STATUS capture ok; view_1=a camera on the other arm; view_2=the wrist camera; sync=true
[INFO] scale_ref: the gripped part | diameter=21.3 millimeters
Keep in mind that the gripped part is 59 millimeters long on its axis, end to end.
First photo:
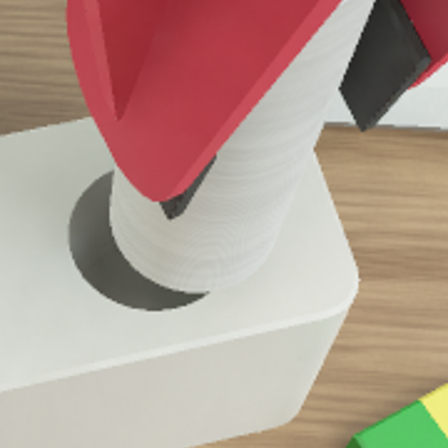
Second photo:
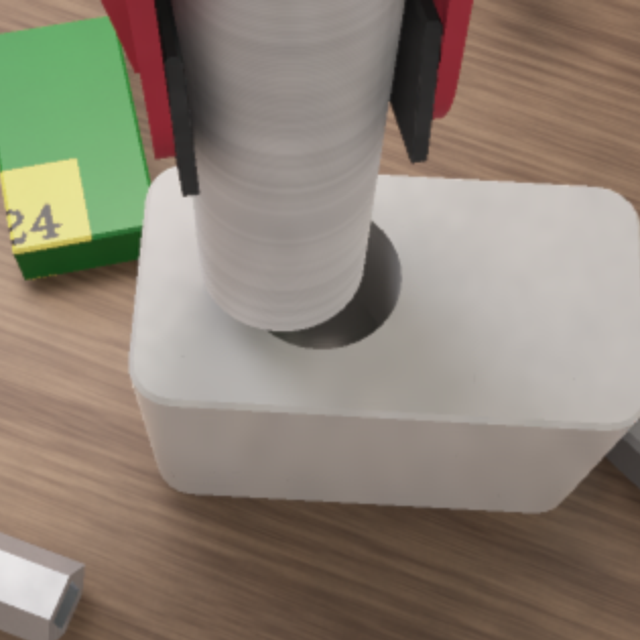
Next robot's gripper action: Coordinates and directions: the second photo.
Swing the gripped part's rear end 4 deg closer to the camera, pivoting on its bottom. Shift the gripped part 5.1 mm right. Then slide it straight in.
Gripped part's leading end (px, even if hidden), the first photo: (192, 221)
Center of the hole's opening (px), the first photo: (152, 234)
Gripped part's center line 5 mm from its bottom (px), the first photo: (197, 203)
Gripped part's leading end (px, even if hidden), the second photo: (281, 267)
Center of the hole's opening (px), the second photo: (320, 274)
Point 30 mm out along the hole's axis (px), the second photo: (334, 133)
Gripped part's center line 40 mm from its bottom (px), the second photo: (287, 36)
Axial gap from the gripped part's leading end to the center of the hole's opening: 1.2 mm
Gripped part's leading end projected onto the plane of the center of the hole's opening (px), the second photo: (281, 271)
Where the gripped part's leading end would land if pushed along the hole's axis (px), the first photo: (191, 226)

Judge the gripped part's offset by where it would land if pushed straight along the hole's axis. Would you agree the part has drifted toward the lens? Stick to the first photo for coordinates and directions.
No

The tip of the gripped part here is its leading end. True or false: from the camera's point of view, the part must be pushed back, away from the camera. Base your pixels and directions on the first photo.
False

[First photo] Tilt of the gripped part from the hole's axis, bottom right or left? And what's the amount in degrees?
Left, 2 deg

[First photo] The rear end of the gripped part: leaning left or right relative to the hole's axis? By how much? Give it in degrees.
Right, 2 deg
